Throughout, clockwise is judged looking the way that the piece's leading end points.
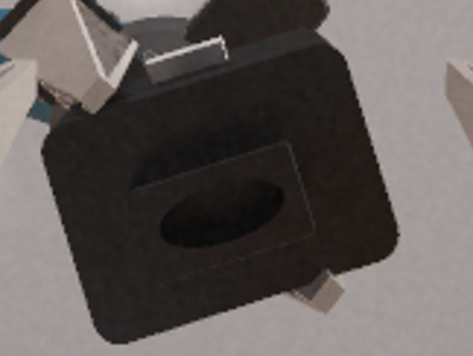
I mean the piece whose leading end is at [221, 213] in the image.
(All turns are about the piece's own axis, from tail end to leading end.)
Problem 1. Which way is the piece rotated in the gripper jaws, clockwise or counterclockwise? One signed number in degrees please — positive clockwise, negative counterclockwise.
-31
